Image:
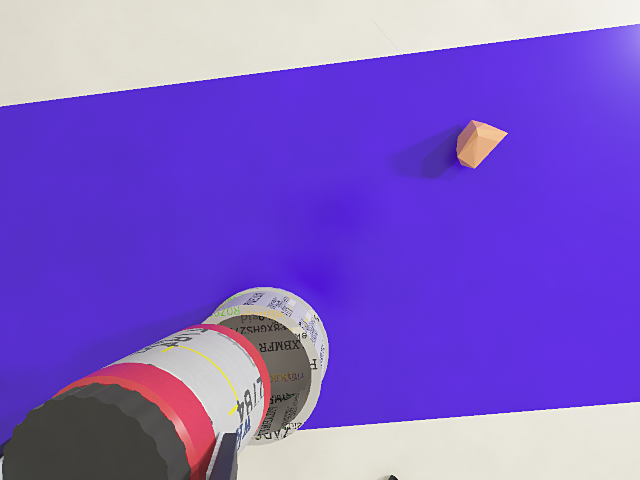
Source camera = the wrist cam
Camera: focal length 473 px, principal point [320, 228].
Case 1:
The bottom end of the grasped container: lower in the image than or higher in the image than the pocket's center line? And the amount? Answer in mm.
0 mm
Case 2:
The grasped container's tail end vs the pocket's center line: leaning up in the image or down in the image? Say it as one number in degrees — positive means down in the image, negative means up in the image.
-1
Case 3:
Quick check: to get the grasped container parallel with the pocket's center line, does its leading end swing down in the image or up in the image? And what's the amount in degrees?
1° up
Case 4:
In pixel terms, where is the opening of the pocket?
[250, 375]
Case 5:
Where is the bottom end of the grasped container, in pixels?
[211, 385]
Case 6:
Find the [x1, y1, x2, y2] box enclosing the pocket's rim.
[190, 314, 311, 435]
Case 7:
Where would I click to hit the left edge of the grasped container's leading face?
[157, 381]
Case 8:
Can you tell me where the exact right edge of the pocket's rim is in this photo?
[311, 376]
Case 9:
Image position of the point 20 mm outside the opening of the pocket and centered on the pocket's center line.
[242, 389]
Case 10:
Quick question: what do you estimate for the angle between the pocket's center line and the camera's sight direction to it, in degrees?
22
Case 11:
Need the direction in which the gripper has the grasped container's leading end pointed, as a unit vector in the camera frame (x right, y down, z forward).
[0.18, -0.02, 0.98]
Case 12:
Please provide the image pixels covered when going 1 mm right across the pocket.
1.8
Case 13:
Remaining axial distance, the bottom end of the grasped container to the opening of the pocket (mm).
15 mm
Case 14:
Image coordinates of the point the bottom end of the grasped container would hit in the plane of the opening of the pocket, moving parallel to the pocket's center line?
[218, 375]
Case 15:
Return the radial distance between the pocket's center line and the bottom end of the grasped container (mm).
18
